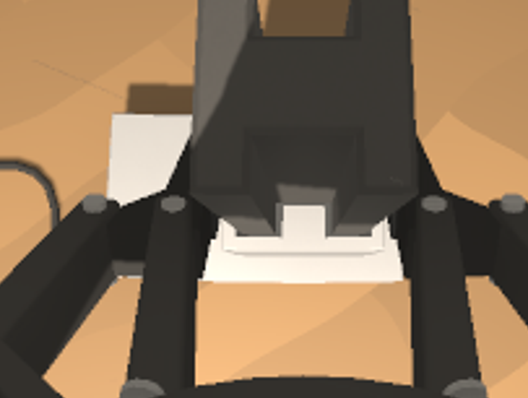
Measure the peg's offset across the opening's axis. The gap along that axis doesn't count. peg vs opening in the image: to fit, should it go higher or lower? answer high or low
high
